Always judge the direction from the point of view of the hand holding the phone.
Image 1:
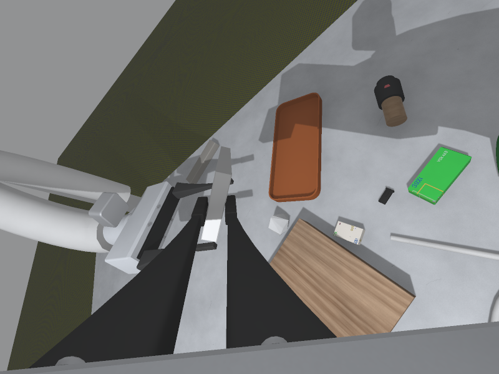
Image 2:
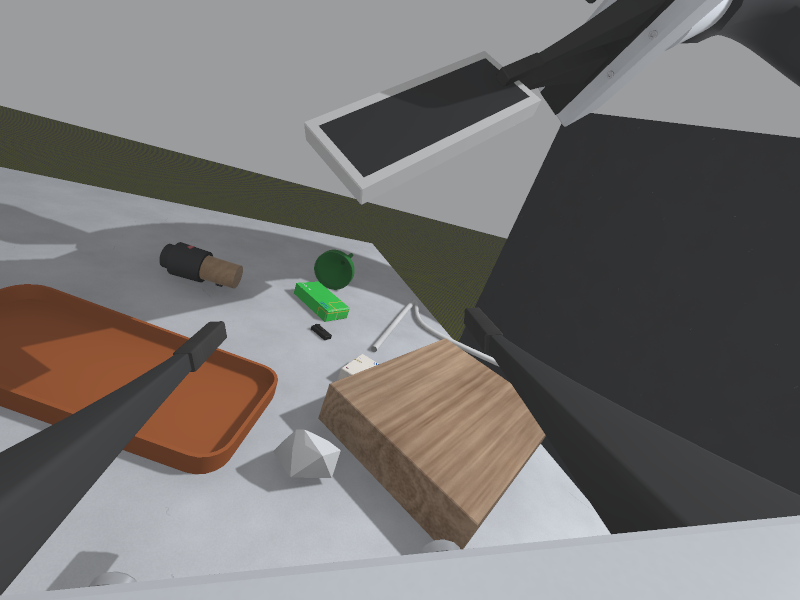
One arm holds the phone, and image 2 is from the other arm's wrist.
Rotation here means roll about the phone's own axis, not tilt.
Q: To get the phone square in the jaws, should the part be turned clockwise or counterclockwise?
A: counterclockwise
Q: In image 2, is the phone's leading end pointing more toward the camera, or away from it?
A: toward
